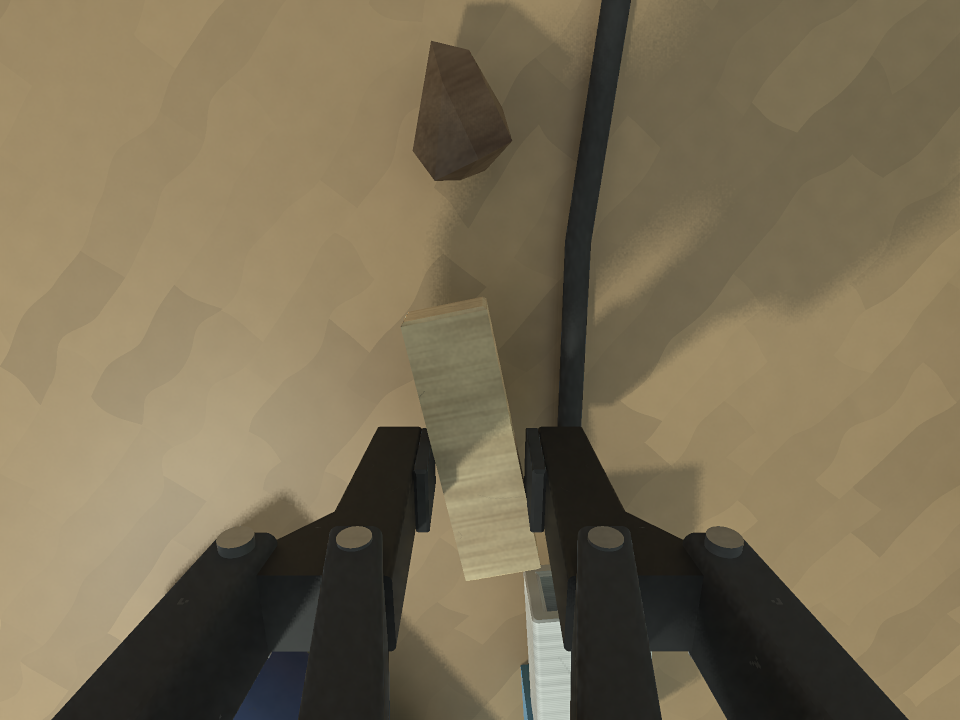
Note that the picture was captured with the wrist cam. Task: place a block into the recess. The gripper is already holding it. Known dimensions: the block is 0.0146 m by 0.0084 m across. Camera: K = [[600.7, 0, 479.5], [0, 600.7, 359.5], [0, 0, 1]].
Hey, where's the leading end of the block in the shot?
(502, 562)

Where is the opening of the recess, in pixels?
(584, 586)

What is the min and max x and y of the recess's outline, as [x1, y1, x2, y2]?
[539, 566, 632, 608]

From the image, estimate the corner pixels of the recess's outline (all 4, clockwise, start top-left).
(539, 573), (618, 566), (632, 601), (547, 608)

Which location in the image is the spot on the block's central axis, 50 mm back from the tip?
(447, 322)

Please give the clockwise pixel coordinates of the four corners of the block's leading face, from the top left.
(470, 557), (534, 545), (538, 568), (469, 580)

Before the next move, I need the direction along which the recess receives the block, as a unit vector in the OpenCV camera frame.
[0.07, 0.95, 0.30]

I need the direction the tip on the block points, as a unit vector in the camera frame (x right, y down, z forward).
[0.20, 0.93, 0.31]

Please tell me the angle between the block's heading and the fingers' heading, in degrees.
91.9 degrees

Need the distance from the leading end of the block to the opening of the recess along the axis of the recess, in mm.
7.0 mm

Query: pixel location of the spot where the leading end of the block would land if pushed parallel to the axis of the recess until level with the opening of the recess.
(505, 592)

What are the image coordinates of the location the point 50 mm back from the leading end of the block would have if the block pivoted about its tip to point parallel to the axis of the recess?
(485, 317)

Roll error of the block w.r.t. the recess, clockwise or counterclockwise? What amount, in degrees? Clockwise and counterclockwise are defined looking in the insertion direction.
Clockwise, 2.5 degrees

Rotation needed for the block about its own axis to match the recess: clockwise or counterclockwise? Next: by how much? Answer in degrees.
Counterclockwise, 2.5 degrees

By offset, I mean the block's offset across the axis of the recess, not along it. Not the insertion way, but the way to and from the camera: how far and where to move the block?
1.4 mm farther from the camera

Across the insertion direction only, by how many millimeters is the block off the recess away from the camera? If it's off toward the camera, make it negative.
-1.4 mm

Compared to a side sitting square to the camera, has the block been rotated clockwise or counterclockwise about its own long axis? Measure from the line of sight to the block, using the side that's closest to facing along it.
Clockwise

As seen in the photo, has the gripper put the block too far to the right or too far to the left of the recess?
It has put it too far to the left.

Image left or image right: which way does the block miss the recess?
Image left

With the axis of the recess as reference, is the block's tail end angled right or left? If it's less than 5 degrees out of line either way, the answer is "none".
Left

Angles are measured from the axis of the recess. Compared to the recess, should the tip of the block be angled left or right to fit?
Left.

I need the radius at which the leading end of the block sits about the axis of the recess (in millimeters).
16.0 mm

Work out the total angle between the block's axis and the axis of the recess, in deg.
7.7 degrees
